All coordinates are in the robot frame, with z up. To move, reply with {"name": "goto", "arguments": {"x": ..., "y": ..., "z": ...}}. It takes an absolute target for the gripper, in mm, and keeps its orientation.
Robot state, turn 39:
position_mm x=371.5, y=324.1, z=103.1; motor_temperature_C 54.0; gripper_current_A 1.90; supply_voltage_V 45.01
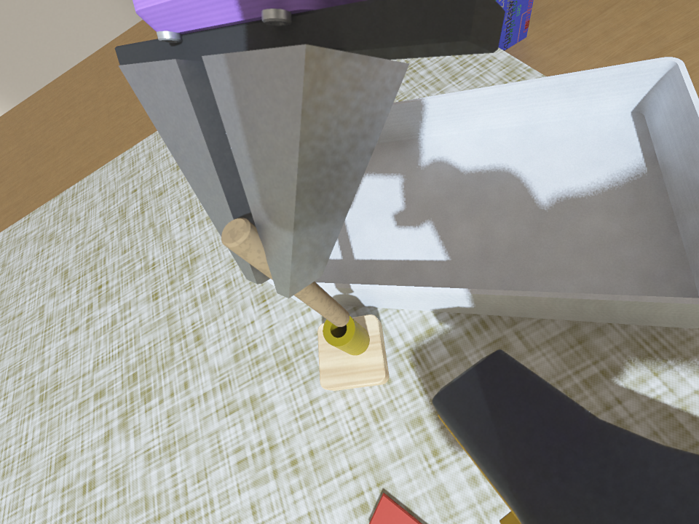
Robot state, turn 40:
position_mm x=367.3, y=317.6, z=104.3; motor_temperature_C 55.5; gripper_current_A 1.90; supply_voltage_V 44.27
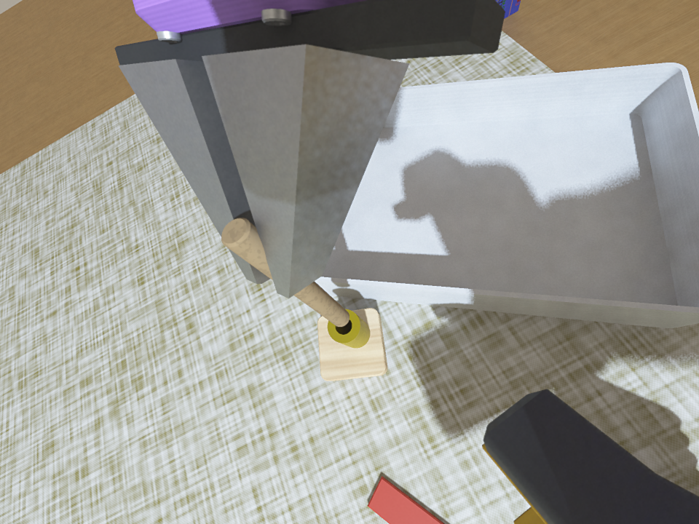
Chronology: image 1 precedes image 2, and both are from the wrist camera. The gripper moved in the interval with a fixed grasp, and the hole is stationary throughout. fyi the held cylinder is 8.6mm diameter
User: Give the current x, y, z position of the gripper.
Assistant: x=367.3, y=317.6, z=104.3
